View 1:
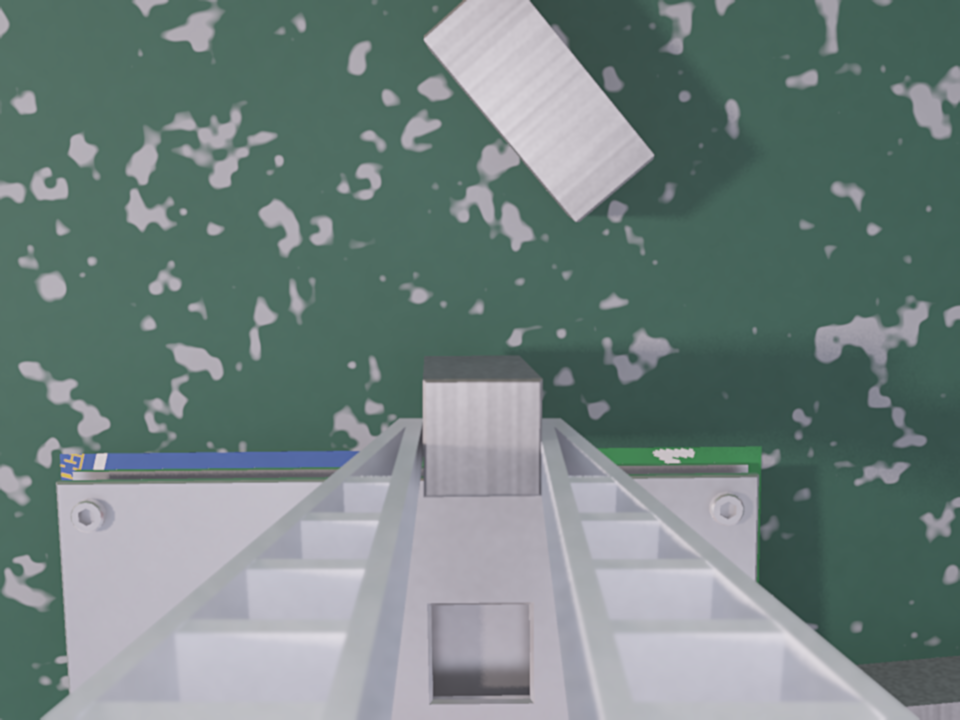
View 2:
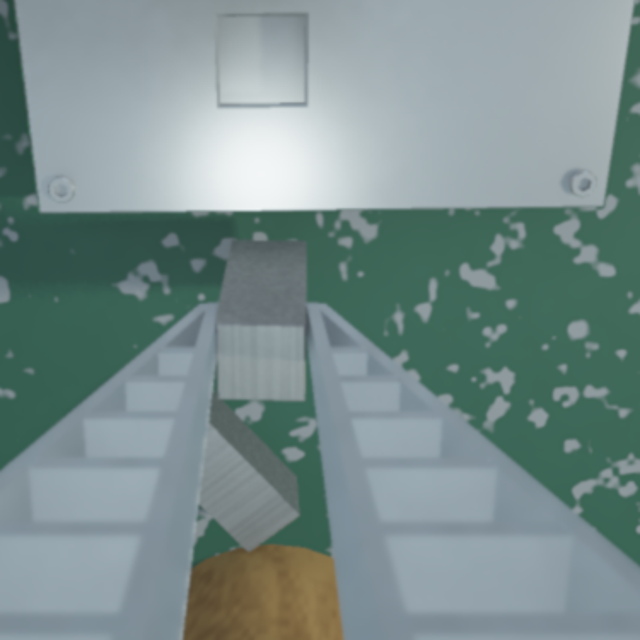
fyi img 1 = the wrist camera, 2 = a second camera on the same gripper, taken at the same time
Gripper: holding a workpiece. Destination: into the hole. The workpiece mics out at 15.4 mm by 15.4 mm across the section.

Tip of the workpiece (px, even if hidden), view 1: [471, 402]
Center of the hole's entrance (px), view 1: [481, 653]
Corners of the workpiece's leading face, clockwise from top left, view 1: [426, 358], [516, 357], [516, 446], [427, 447]
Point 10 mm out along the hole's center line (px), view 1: [481, 678]
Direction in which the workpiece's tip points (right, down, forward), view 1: [-0.05, -0.09, 0.99]
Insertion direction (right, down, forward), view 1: [0.00, -0.13, 0.99]
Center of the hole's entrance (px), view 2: [261, 61]
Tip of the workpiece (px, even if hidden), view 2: [269, 273]
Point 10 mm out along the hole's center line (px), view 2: [261, 69]
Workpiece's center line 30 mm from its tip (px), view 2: [262, 345]
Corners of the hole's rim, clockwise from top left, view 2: [217, 17], [305, 16], [304, 104], [219, 105]
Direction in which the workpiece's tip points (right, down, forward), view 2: [0.05, -0.41, 0.91]
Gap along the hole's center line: 0.21 cm
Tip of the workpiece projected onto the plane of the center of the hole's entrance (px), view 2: [268, 269]
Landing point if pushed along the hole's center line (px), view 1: [472, 400]

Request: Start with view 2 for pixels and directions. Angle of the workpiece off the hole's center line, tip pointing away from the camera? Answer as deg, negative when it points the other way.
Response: -2

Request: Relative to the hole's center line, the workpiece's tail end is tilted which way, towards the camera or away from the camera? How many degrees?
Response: Away, 2 degrees

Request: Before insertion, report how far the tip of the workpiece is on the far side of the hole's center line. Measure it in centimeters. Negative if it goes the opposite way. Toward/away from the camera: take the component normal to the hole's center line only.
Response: 4.37

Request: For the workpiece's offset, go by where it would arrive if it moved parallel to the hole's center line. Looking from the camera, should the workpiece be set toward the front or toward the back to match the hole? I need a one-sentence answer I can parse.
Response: It should be set toward the front.

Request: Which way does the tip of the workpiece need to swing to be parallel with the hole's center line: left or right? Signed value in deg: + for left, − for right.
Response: 3

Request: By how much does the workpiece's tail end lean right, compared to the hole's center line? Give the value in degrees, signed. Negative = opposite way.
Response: -3

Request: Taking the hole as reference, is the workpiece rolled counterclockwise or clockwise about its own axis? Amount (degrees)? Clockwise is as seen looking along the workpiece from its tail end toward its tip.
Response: Clockwise, 1 degree

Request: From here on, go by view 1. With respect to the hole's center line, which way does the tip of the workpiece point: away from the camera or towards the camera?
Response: Away

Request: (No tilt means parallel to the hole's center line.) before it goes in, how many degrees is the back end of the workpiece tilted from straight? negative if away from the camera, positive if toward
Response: +2°

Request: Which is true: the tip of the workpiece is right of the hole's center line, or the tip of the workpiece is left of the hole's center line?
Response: Left
